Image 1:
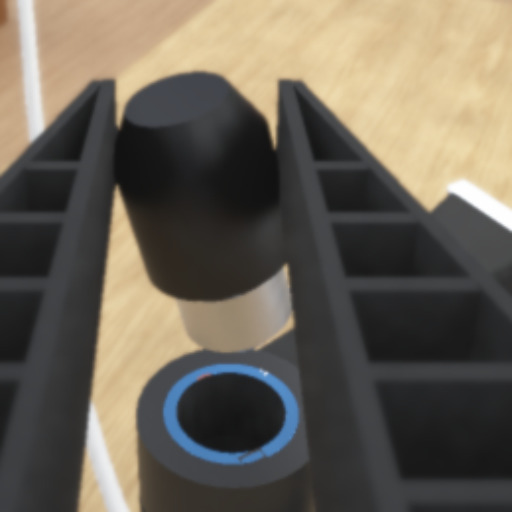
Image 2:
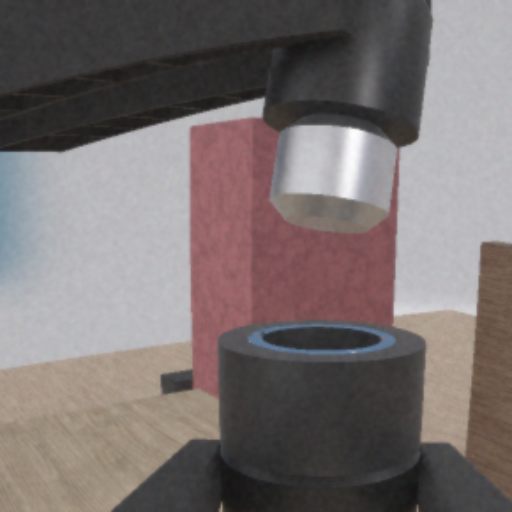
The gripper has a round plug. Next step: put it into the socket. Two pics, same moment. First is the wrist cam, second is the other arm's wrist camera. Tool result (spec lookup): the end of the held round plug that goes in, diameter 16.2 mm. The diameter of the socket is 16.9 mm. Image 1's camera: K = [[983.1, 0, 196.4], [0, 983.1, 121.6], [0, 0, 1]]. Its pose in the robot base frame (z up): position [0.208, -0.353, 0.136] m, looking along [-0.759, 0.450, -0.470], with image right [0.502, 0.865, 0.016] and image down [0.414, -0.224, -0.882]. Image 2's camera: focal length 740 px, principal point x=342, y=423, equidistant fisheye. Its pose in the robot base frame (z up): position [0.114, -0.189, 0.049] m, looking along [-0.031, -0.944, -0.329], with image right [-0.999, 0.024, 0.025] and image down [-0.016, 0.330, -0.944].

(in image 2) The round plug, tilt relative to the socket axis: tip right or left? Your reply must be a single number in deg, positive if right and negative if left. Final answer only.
-7
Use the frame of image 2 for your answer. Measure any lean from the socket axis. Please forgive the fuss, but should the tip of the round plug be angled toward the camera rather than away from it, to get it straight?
No
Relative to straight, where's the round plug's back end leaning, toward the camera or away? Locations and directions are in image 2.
It's leaning away from the camera.
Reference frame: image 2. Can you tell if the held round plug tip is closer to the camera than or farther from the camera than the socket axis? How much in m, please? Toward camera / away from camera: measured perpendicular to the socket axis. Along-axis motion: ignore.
closer, 0.002 m
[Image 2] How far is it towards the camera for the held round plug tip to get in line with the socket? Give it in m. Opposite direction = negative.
-0.002
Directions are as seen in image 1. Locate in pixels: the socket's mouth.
x=231, y=411
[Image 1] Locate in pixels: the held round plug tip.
x=241, y=325
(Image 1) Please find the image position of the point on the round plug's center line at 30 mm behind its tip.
x=192, y=155
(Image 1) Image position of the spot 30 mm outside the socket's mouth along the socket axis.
x=234, y=252
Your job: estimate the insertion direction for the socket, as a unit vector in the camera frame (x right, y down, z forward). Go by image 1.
[0.00, 0.88, 0.48]
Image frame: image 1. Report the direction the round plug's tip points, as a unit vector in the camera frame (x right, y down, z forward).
[0.24, 0.85, 0.47]
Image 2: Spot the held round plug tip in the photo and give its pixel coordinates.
x=326, y=224
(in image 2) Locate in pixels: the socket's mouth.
x=321, y=338
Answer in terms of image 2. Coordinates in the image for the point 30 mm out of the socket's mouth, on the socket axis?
x=326, y=123
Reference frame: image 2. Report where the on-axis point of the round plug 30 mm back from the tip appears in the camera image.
x=355, y=24
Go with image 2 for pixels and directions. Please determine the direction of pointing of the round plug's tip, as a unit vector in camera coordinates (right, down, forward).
[-0.13, 0.99, 0.10]
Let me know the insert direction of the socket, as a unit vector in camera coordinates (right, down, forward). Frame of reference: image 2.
[-0.02, 0.95, 0.31]
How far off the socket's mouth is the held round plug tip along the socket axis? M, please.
0.016 m
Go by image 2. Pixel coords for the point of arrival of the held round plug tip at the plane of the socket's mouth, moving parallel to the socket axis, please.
x=324, y=340
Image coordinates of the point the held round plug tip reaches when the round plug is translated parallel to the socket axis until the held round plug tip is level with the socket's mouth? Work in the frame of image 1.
x=239, y=405
